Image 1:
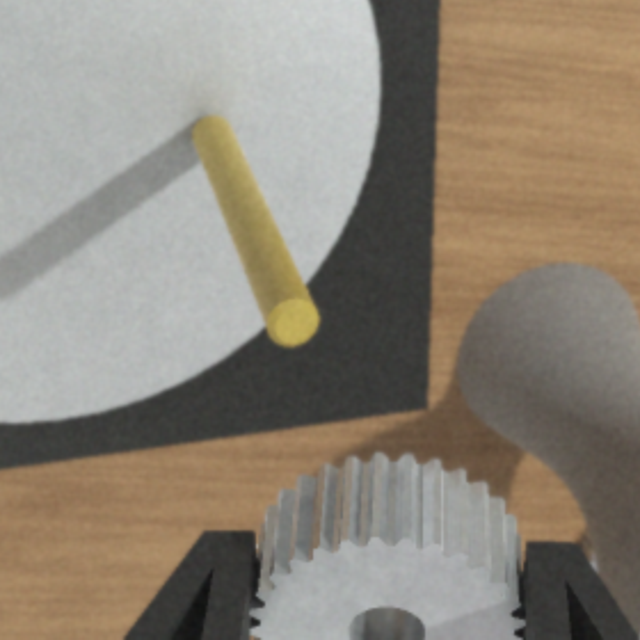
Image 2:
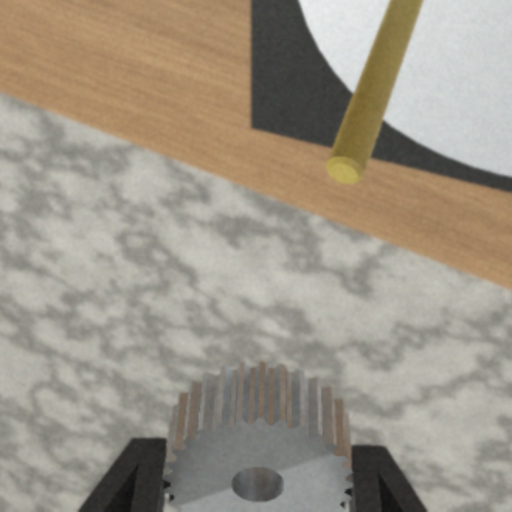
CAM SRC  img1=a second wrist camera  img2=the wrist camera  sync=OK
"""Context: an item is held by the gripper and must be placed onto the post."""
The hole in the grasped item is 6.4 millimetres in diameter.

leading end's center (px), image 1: (389, 546)
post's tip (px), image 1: (294, 326)
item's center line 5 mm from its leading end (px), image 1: (388, 594)
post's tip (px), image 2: (343, 173)
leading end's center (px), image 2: (259, 426)
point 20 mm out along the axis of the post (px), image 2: (306, 275)
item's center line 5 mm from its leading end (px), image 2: (258, 459)
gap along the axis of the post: 42.6 mm
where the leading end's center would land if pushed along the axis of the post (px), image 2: (346, 183)
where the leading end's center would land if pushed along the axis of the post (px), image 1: (288, 310)
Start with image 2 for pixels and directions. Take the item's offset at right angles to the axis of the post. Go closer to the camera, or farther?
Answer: Closer.
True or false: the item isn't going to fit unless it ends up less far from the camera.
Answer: True
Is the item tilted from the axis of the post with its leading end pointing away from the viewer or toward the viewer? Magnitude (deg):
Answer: away, 16°
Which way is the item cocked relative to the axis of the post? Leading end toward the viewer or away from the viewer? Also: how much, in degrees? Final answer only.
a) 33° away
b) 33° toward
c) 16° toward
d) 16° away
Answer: d
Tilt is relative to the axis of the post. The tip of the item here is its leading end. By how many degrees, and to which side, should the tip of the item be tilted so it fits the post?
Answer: 14° to the right
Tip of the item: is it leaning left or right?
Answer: Left.
